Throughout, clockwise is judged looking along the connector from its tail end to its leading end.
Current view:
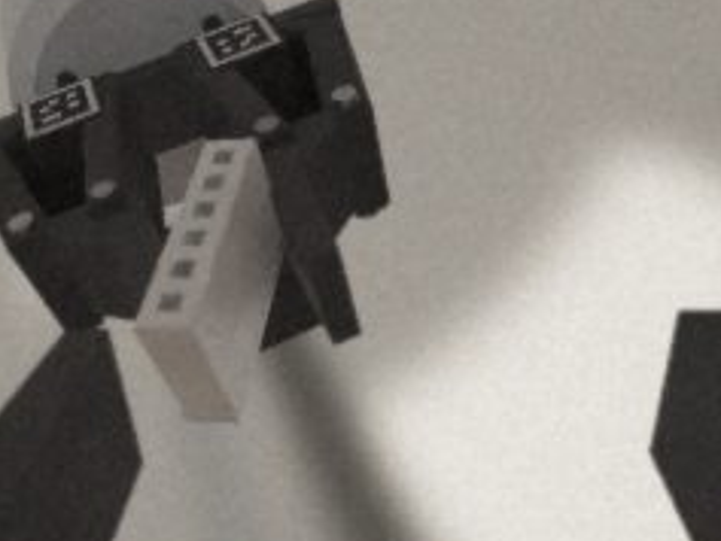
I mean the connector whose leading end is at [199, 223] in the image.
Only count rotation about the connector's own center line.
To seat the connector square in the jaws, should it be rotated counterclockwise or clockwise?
Clockwise
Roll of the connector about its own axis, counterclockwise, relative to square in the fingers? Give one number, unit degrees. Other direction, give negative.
30
